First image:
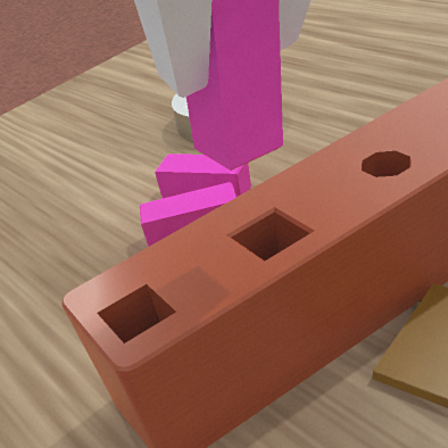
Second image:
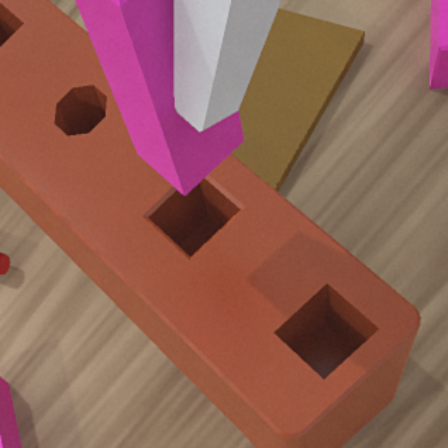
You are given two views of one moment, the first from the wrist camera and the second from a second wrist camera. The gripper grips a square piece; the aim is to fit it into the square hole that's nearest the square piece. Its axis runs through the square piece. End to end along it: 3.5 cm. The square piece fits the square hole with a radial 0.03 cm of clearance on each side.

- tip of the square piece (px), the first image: (238, 150)
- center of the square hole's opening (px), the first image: (269, 232)
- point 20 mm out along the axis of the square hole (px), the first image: (260, 150)
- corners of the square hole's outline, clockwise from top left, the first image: (230, 234), (273, 209), (310, 230), (264, 258)
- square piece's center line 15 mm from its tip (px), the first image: (230, 67)
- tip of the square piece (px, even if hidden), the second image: (190, 150)
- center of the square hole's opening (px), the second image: (192, 211)
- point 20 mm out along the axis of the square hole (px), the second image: (172, 143)
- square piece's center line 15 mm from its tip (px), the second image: (168, 77)
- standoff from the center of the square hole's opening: 22 mm
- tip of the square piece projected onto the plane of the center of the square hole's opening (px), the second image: (210, 227)
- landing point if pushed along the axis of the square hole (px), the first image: (251, 243)
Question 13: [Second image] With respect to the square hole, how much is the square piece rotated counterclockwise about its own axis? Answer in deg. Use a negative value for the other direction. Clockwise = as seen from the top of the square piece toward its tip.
-1
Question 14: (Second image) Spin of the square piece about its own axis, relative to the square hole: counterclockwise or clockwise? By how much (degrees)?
clockwise, 1°
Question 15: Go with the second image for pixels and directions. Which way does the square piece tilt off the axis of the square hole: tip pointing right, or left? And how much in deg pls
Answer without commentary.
right, 1°
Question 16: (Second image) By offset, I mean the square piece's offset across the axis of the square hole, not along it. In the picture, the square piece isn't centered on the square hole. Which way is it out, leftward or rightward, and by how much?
Rightward, 3 mm
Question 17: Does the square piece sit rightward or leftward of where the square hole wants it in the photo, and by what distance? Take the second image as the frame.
Rightward, 3 mm
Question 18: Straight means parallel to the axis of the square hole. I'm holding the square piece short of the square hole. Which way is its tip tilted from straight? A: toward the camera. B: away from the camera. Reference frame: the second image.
A
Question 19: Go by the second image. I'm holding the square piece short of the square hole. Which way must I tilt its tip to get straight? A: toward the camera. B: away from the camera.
B
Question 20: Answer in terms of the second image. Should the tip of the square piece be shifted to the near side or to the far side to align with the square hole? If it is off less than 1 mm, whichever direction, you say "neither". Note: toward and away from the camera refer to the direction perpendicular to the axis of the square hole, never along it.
far side
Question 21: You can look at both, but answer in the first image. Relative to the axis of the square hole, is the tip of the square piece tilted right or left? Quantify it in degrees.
left, 3°
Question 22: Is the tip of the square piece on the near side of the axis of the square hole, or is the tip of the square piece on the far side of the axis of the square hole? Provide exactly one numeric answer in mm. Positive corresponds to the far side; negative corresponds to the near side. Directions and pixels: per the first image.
-3
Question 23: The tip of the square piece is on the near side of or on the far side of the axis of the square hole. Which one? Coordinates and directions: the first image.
near side
